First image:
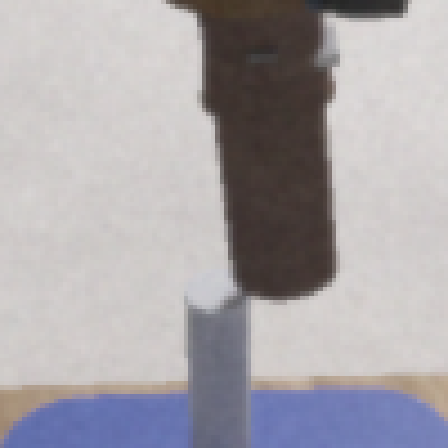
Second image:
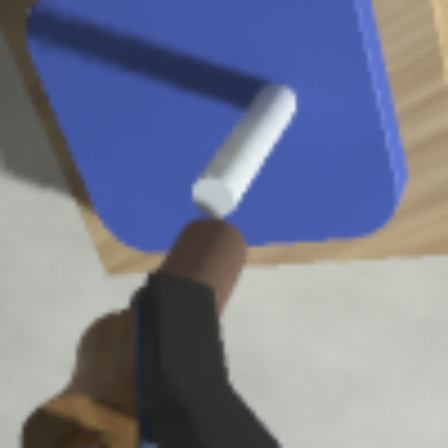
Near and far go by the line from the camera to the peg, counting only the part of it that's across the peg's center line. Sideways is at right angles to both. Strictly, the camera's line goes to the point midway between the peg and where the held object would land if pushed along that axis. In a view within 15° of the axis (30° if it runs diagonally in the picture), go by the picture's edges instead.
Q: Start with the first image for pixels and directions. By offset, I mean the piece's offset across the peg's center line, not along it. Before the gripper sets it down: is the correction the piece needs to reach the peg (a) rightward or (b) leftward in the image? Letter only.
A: b
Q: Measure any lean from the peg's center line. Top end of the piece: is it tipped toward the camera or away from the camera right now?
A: away
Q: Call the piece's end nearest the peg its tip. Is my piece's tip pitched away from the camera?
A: No.
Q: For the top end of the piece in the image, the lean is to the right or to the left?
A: left
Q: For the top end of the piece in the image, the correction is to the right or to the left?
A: right
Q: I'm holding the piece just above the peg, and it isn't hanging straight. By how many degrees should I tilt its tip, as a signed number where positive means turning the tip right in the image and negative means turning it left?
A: -5°
